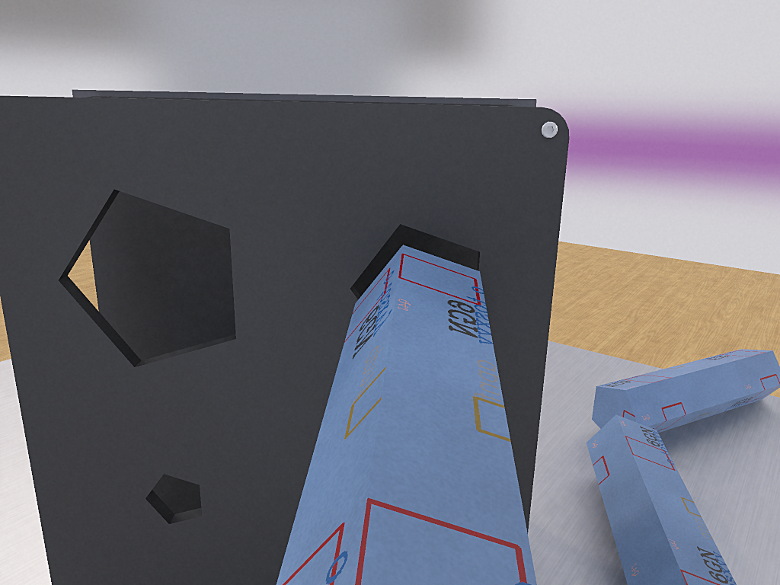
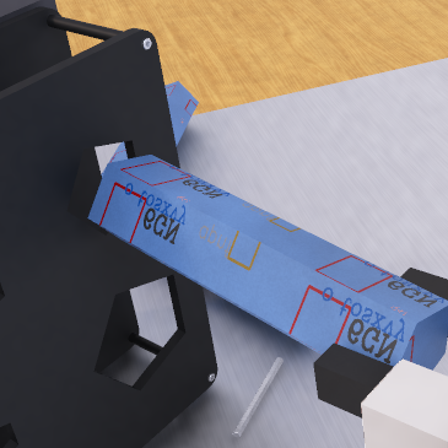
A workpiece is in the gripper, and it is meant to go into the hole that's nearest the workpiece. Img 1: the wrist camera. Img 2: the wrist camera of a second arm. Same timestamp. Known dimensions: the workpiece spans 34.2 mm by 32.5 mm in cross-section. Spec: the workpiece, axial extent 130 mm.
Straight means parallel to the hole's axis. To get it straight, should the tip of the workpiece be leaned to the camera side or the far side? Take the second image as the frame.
Lean it 3° to the far side.

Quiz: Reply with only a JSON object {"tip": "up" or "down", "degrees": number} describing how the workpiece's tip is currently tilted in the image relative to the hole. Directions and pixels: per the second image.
{"tip": "up", "degrees": 6}

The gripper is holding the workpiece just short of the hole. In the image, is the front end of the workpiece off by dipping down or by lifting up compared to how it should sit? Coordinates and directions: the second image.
up

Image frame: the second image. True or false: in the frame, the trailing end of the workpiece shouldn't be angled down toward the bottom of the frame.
True

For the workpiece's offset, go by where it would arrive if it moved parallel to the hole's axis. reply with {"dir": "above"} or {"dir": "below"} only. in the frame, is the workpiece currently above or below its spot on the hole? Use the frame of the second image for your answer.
{"dir": "below"}

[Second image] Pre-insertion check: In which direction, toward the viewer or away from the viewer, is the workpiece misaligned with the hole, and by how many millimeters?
Away from the viewer, 1 mm
